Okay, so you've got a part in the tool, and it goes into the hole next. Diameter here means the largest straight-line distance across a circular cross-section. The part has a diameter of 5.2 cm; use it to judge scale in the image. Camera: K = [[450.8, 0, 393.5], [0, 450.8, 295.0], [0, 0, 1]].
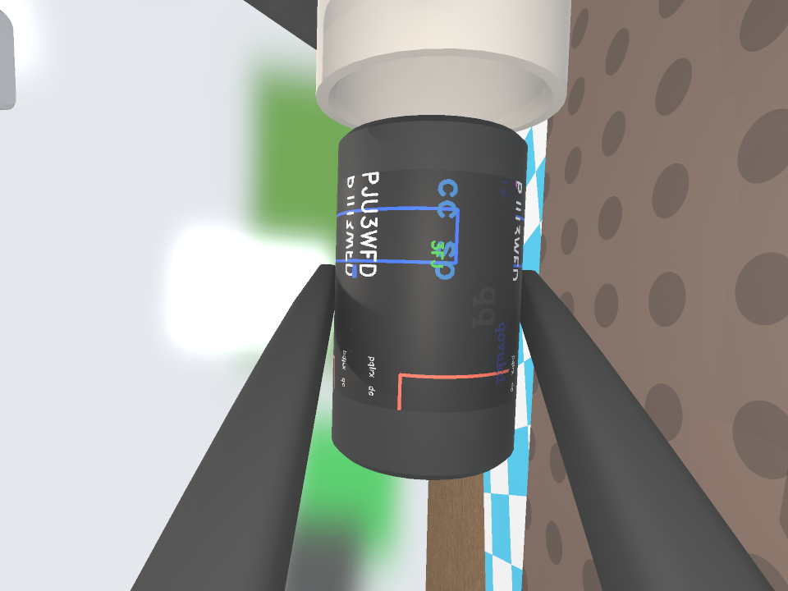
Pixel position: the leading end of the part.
(431, 144)
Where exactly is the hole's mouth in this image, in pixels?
(437, 107)
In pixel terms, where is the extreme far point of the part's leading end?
(431, 164)
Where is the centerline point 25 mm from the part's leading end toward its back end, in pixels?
(428, 233)
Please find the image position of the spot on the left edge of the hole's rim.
(337, 107)
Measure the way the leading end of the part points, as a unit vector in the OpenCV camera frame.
[0.03, -1.00, -0.06]
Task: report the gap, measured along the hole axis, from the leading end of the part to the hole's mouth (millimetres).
10
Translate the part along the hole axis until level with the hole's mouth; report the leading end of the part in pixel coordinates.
(433, 108)
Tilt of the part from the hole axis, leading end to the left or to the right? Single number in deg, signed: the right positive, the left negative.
0
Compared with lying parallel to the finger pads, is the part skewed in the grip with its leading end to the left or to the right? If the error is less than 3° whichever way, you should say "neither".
neither
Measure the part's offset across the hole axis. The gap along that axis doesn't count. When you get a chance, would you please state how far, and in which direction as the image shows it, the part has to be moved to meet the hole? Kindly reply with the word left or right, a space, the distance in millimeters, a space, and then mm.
right 1 mm
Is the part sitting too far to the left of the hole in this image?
Yes
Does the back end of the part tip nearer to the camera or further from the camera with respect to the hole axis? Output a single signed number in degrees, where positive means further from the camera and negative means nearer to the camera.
0
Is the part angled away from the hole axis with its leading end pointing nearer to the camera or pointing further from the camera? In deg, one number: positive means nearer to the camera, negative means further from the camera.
0
